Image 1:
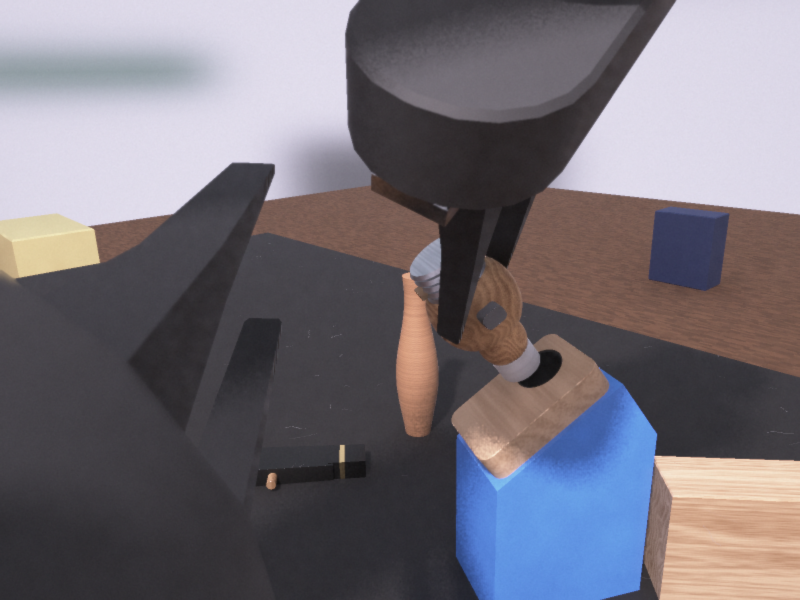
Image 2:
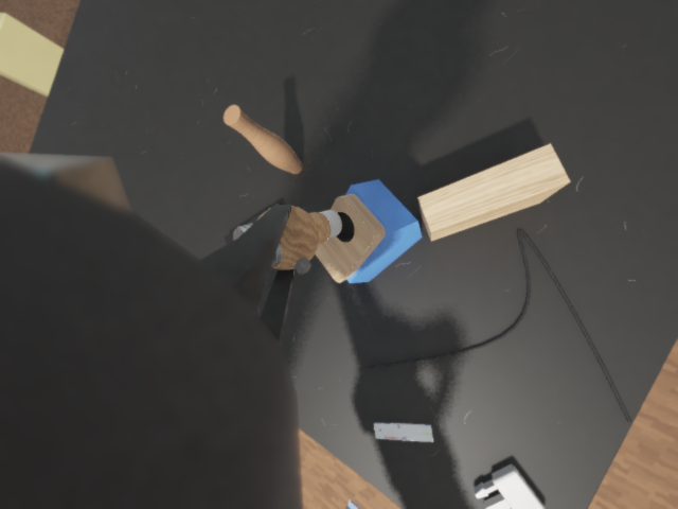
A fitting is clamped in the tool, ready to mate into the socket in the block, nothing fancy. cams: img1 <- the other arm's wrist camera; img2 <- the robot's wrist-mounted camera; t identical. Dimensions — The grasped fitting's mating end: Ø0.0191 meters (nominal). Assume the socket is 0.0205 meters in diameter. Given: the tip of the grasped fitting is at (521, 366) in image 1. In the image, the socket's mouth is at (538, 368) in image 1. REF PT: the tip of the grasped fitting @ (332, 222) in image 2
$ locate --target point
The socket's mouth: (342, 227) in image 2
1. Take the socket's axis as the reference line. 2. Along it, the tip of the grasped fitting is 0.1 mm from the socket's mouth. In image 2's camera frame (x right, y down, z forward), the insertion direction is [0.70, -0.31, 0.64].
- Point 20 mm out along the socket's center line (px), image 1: (515, 336)
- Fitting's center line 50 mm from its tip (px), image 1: (460, 286)
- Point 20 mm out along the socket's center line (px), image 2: (321, 235)
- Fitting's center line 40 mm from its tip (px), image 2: (286, 237)
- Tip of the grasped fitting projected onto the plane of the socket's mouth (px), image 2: (333, 222)
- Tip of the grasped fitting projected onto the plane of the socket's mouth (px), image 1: (521, 366)
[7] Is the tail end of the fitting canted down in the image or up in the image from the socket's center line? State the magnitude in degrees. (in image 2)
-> 0°
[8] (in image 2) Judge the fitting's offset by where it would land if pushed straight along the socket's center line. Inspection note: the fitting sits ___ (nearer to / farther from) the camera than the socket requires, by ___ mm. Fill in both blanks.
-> Farther from, 8 mm
